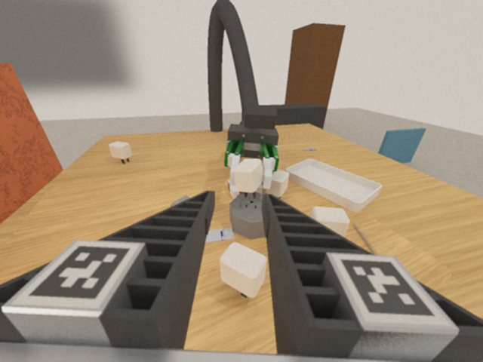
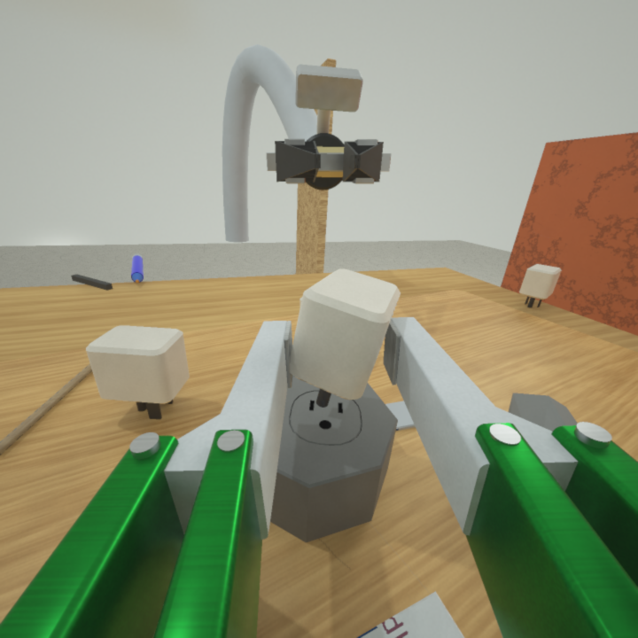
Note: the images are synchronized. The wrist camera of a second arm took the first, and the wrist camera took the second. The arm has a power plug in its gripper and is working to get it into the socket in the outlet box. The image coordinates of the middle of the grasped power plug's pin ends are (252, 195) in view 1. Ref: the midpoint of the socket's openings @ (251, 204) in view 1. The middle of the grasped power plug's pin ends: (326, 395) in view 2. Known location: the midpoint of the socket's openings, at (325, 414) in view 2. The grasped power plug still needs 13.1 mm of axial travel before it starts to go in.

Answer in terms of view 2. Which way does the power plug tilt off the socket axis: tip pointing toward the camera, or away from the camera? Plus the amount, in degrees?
1° away
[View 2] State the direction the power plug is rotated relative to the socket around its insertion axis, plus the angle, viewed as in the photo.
clockwise, 18°
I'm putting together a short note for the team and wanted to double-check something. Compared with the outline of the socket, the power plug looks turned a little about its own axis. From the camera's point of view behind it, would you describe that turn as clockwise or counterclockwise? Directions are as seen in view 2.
Clockwise
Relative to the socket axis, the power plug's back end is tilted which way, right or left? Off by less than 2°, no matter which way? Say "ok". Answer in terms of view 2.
right
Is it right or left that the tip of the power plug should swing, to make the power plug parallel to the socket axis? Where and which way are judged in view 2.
right
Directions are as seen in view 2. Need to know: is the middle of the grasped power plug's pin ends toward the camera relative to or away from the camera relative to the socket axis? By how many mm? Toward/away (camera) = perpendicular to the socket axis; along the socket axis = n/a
3.6 mm toward
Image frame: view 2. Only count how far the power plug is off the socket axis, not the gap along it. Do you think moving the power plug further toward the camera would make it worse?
Yes
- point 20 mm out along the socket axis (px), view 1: (251, 192)
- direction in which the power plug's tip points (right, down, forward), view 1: [0.15, 0.88, 0.45]
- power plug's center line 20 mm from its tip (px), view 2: (338, 353)
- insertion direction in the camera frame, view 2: [-0.04, 0.91, 0.41]
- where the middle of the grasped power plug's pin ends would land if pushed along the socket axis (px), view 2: (324, 420)
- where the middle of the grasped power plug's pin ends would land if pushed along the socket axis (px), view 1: (251, 202)
